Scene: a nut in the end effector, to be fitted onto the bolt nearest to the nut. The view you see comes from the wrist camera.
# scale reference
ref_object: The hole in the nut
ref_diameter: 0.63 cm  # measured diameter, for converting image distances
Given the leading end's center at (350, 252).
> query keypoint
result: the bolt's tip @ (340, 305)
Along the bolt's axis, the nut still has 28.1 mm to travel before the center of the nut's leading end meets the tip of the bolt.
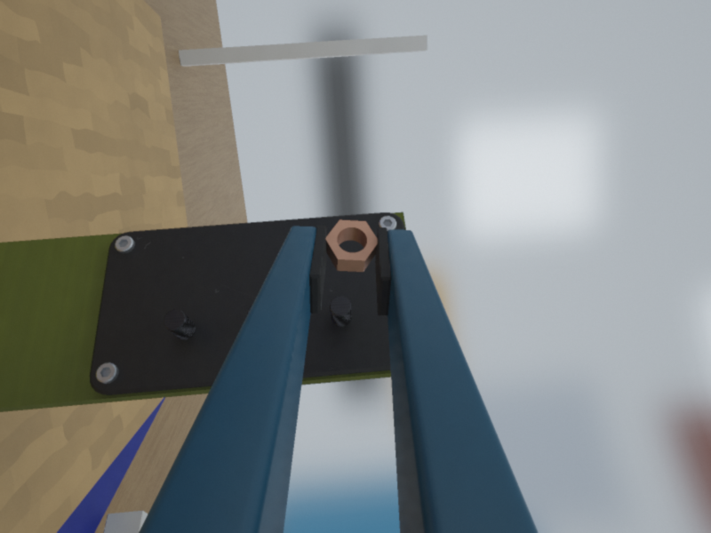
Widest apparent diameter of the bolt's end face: 21 px
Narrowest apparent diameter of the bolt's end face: 20 px
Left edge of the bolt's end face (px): (329, 306)
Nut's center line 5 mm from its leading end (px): (352, 240)
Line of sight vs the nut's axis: 31°
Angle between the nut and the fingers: 63°
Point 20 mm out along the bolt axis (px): (338, 274)
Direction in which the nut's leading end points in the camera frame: [-0.07, 0.48, 0.87]
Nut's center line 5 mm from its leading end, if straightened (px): (350, 241)
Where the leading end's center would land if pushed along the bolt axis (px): (351, 300)
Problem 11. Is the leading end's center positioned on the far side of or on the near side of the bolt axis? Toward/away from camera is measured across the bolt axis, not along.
Far side
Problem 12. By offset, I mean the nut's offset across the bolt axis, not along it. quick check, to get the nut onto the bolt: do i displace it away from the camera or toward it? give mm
toward the camera, 1.4 mm
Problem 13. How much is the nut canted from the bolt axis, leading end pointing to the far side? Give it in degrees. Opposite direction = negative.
-3
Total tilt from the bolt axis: 5°
